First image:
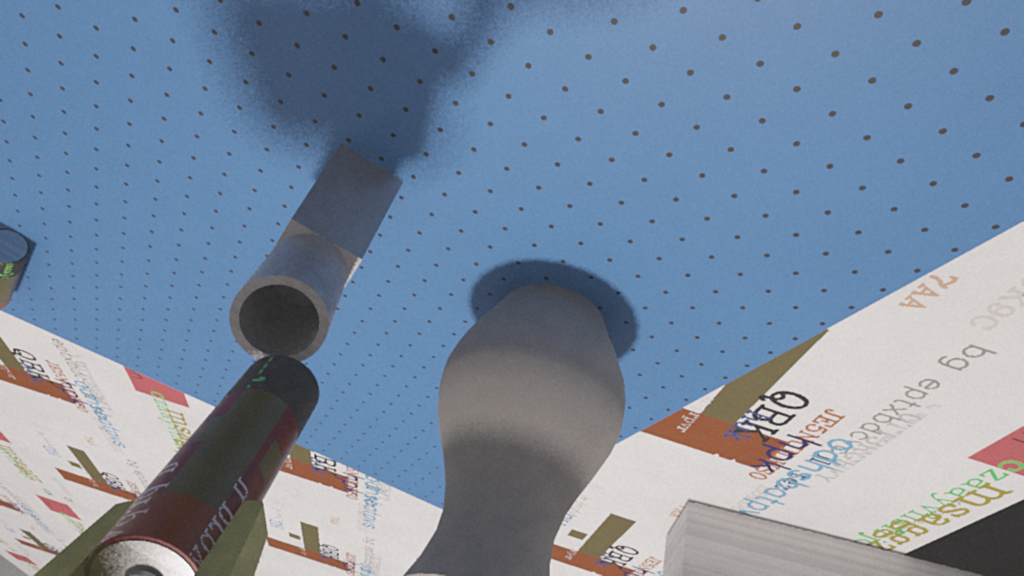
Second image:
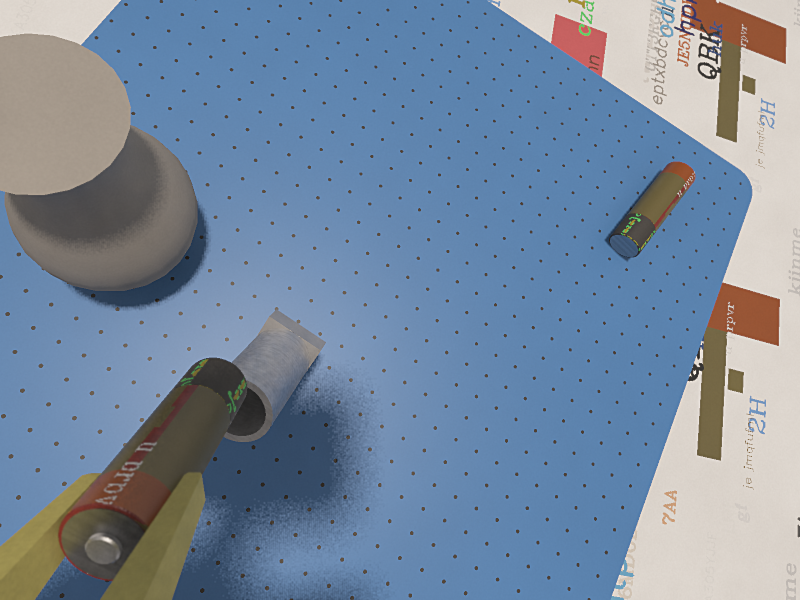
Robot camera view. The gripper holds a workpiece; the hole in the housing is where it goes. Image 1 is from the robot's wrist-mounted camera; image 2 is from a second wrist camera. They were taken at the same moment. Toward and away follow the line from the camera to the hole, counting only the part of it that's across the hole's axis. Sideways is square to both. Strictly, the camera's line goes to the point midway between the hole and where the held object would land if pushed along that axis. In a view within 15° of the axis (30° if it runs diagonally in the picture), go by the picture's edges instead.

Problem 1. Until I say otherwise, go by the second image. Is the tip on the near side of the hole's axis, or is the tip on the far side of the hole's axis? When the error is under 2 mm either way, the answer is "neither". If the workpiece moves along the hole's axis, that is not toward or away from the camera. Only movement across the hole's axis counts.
near side
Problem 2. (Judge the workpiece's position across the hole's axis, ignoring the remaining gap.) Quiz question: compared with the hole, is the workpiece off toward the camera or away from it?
Toward it
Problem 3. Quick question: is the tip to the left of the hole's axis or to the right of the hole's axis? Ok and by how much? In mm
7.7 mm left
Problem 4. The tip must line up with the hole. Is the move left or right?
right
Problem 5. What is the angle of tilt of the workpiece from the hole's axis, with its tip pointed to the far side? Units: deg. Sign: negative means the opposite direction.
5
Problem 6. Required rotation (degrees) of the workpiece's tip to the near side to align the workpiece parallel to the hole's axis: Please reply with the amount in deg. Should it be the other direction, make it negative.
5
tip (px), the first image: (282, 388)
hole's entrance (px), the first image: (279, 321)
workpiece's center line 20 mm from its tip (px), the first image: (241, 446)
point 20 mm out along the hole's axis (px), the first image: (254, 365)
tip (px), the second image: (217, 384)
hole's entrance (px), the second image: (237, 410)
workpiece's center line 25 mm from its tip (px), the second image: (174, 446)
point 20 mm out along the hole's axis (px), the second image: (199, 457)
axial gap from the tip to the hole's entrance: 7.1 mm
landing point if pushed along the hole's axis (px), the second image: (229, 371)
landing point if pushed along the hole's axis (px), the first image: (289, 372)
